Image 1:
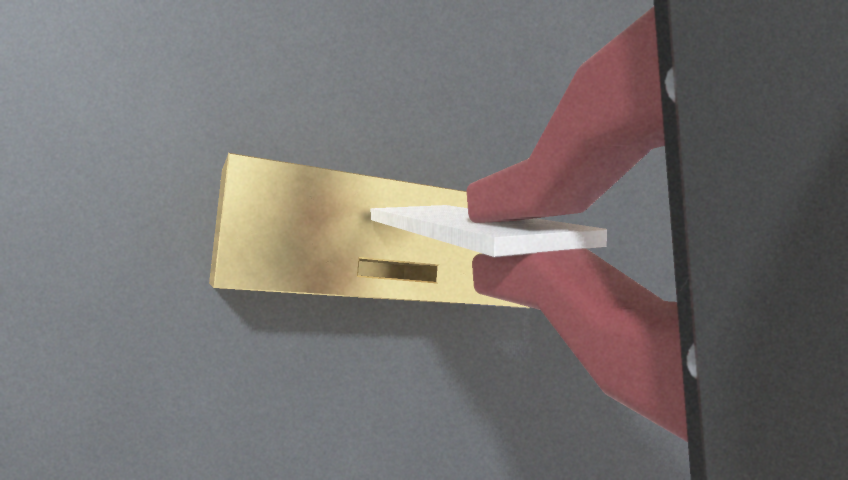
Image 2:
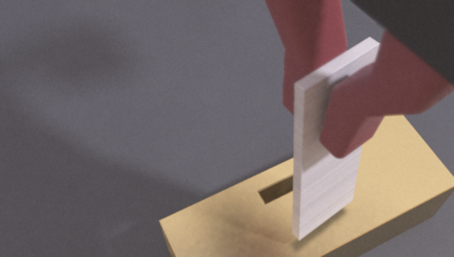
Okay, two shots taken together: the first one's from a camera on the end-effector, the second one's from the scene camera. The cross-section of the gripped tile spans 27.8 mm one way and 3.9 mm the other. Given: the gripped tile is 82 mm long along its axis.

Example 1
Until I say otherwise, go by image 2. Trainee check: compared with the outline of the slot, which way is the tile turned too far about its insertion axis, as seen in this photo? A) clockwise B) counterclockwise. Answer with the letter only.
B

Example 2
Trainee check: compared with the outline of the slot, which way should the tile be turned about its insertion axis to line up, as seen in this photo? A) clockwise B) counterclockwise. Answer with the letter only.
A

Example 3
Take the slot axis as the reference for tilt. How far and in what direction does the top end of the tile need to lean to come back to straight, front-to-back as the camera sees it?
7° toward the camera

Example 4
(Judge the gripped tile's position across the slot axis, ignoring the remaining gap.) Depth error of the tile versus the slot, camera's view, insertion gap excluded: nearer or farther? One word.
nearer

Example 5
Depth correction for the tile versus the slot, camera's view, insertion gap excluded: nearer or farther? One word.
farther

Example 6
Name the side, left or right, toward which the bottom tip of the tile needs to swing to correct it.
left

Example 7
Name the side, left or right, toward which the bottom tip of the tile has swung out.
right

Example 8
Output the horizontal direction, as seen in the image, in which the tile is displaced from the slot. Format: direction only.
right

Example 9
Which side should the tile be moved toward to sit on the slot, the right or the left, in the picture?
left

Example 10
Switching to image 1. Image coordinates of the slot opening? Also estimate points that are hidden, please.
[399, 270]

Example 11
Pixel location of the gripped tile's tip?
[409, 212]

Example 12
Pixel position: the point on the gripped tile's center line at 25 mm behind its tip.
[439, 218]

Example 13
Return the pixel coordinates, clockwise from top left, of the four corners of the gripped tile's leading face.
[370, 208], [445, 205], [445, 215], [370, 219]

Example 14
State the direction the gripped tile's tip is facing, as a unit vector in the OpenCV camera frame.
[-0.39, -0.12, 0.91]

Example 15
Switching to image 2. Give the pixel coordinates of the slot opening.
[293, 182]

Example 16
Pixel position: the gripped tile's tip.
[322, 217]

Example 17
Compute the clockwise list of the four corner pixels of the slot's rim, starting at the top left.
[258, 191], [320, 161], [328, 172], [265, 203]

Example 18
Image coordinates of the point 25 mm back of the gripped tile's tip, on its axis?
[326, 180]

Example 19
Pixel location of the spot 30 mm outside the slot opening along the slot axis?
[301, 145]

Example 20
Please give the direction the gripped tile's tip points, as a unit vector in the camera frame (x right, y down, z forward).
[0.09, 0.64, 0.76]

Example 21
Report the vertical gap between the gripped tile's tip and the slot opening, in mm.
5.6

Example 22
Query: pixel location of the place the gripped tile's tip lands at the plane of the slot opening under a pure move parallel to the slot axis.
[321, 222]

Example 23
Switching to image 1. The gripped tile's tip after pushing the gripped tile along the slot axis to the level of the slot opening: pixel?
[403, 213]
